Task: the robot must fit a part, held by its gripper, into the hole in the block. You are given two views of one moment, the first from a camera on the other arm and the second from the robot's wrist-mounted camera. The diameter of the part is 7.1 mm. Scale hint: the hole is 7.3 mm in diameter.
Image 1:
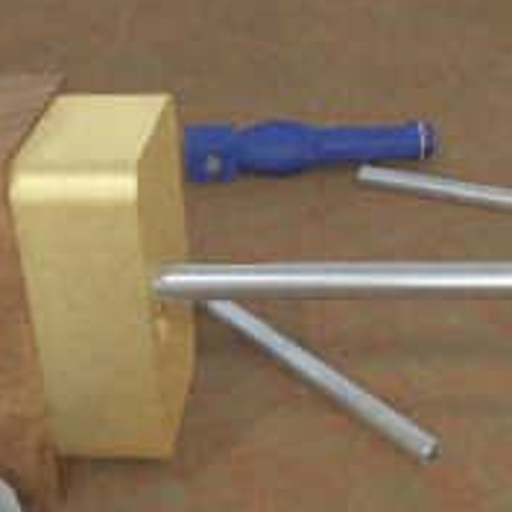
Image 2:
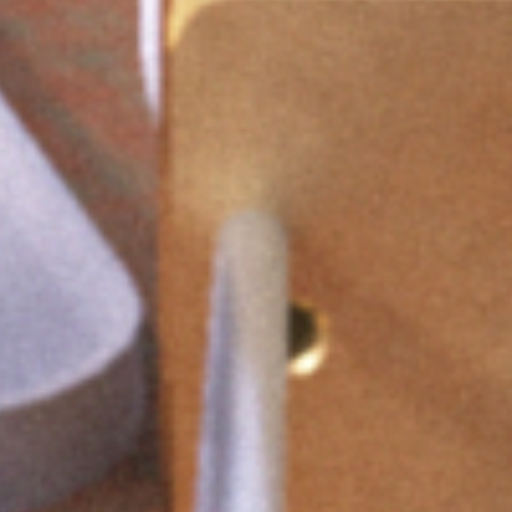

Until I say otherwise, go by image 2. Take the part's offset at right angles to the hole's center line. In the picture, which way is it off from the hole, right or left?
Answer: left
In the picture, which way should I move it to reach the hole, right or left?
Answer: right
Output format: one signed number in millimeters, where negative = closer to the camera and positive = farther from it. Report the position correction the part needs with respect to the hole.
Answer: 10.9
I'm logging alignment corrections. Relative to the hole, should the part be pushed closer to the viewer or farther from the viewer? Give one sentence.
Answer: It should be pushed farther from the viewer.
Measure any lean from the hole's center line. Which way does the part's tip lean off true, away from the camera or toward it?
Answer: Away
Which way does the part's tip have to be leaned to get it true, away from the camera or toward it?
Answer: Toward
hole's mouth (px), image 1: (162, 322)
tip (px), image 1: (156, 282)
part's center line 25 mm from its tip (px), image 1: (282, 282)
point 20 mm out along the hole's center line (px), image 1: (259, 323)
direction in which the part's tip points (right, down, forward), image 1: [-0.99, -0.01, 0.13]
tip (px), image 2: (252, 242)
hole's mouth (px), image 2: (285, 336)
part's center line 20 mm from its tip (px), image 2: (248, 330)
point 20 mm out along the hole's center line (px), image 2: (291, 435)
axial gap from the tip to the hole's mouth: 0.3 mm
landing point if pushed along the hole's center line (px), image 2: (252, 241)
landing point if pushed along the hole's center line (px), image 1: (154, 282)
